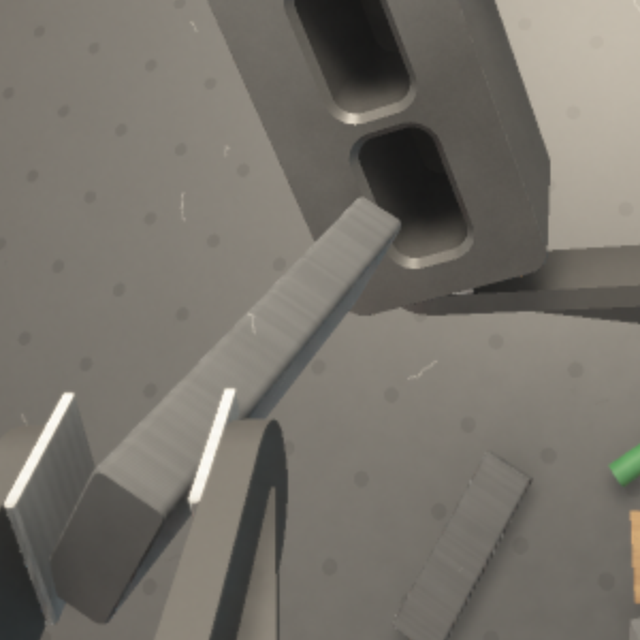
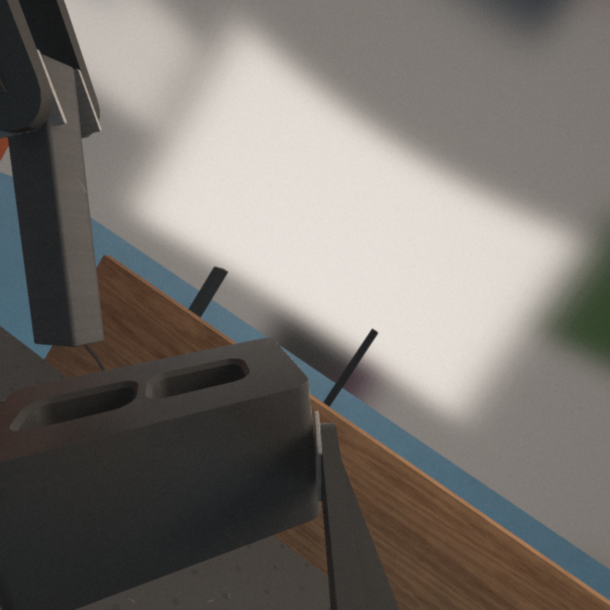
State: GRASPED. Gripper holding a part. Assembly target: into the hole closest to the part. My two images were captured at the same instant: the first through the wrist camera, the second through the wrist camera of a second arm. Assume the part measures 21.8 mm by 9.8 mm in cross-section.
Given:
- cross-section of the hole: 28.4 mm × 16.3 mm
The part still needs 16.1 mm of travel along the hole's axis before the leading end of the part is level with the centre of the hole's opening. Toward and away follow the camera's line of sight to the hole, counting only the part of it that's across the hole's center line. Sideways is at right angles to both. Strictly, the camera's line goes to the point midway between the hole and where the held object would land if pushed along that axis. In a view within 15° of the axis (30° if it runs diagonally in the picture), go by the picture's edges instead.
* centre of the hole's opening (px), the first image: (412, 197)
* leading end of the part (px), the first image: (356, 251)
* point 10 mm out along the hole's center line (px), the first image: (404, 219)
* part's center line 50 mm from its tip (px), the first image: (221, 408)
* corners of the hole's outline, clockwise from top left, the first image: (349, 146), (425, 124), (473, 247), (399, 266)
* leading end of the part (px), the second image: (69, 342)
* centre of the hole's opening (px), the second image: (79, 403)
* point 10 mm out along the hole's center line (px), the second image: (70, 371)
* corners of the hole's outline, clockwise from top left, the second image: (32, 402), (134, 380), (129, 403), (11, 431)
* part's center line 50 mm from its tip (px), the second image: (48, 171)
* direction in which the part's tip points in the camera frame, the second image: [0.06, 0.99, 0.09]
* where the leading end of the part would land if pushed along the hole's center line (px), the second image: (82, 390)
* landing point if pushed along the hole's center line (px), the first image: (373, 213)

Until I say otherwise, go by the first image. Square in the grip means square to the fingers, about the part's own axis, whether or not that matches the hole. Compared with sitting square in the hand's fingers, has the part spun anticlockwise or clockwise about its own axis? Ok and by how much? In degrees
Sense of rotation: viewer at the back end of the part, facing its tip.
clockwise, 31°

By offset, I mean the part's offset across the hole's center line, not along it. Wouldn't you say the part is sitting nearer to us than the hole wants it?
No

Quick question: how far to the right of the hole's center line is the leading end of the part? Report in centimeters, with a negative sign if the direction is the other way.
-0.62

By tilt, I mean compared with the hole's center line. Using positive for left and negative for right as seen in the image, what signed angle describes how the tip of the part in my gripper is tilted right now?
-10°

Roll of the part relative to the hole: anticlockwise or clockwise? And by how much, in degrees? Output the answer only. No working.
clockwise, 49°

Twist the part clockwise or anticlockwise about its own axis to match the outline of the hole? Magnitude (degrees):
anticlockwise, 49°

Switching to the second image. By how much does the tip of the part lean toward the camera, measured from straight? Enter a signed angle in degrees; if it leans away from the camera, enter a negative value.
7°

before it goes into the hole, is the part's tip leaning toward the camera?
yes
